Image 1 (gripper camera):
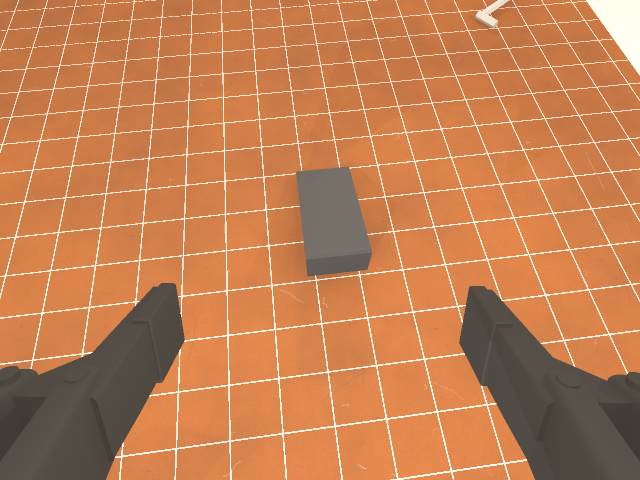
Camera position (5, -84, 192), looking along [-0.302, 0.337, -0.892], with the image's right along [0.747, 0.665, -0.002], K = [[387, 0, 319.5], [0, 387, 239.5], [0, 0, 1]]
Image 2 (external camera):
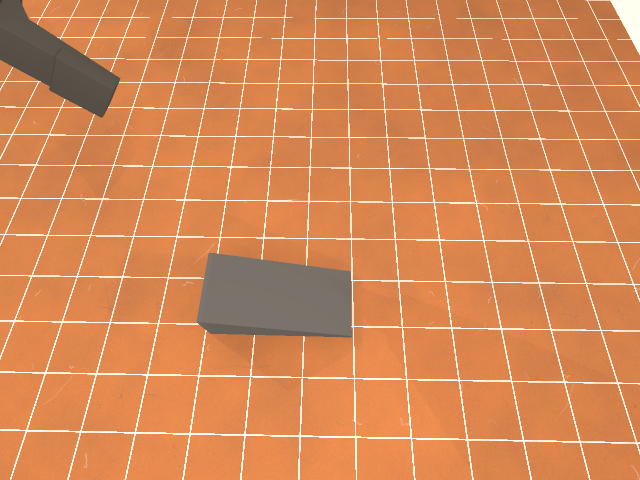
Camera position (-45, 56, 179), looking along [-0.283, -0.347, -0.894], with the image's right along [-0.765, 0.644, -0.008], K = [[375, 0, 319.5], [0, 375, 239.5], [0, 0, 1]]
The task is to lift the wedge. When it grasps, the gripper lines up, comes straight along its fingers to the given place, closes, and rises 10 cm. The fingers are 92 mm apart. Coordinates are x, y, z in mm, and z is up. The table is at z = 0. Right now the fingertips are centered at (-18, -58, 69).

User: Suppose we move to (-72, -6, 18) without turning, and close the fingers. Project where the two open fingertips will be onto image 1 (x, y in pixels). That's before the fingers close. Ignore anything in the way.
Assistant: (225, 203) and (398, 204)

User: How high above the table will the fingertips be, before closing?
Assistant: 18 mm

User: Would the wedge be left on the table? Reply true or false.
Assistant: false
